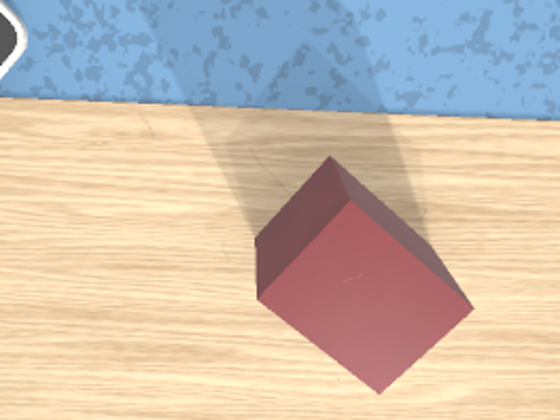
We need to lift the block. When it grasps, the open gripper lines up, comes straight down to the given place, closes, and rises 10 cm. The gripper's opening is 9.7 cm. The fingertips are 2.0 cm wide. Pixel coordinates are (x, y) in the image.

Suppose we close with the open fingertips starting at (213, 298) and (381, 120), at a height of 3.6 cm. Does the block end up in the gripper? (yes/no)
yes
